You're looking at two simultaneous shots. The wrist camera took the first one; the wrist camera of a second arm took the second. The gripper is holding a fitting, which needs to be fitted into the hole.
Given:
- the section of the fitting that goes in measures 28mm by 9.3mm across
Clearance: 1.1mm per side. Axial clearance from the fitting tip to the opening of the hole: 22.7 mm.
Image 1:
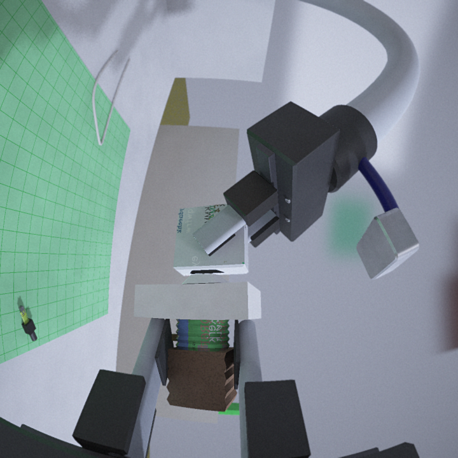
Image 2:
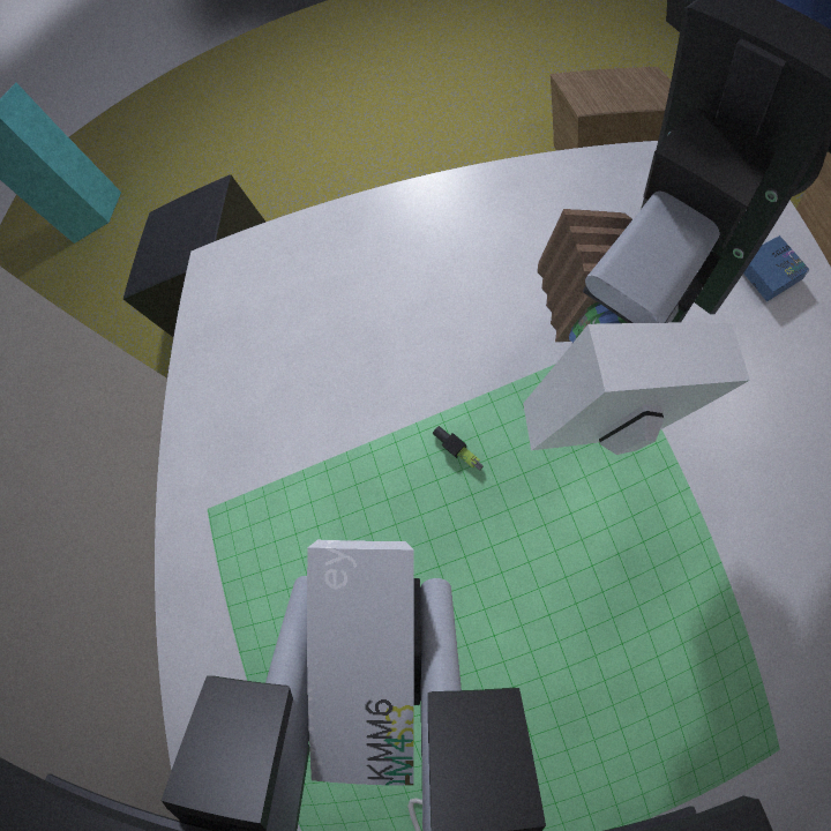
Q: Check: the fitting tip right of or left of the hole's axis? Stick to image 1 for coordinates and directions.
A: left
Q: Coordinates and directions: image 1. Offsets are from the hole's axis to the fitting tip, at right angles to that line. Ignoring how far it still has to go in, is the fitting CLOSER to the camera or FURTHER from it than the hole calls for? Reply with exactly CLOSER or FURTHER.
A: CLOSER
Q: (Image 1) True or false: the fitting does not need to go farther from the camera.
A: False
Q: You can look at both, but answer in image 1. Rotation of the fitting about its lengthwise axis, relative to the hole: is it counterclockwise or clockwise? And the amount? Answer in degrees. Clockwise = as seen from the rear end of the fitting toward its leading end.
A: 2 degrees counterclockwise
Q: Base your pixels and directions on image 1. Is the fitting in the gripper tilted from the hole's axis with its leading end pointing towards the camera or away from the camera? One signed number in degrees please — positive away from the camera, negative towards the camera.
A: -6
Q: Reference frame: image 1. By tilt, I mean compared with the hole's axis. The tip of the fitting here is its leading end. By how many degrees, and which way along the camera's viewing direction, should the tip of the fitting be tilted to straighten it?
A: 6° away from the camera
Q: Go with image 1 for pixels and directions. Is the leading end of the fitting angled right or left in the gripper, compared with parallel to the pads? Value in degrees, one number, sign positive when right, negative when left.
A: -1
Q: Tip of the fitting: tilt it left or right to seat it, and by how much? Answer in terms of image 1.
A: Right by 2°
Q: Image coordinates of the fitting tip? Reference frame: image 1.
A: (203, 274)
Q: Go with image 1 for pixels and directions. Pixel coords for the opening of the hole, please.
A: (205, 271)
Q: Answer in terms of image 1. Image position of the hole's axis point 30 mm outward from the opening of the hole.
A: (204, 307)
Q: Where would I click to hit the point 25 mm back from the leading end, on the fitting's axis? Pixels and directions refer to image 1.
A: (202, 322)
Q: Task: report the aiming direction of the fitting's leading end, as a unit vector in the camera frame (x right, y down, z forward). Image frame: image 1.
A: [-0.01, -0.94, 0.34]
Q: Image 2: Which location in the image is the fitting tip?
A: (637, 447)
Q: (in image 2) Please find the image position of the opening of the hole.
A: (377, 543)
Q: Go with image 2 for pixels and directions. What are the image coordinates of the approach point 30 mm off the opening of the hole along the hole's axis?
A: (379, 440)
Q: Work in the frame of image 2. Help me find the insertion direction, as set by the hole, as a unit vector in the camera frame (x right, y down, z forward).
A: [0.00, 0.96, -0.29]
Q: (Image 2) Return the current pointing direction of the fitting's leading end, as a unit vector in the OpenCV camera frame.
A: [0.10, 0.95, -0.29]
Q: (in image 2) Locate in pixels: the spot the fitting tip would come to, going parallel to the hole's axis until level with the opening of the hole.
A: (644, 531)
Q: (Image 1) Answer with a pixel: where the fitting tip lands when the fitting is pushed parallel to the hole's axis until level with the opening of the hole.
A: (204, 235)
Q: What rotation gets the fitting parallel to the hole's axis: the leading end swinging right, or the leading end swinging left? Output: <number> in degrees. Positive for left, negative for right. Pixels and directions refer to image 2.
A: 6
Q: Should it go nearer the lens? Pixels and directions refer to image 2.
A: No
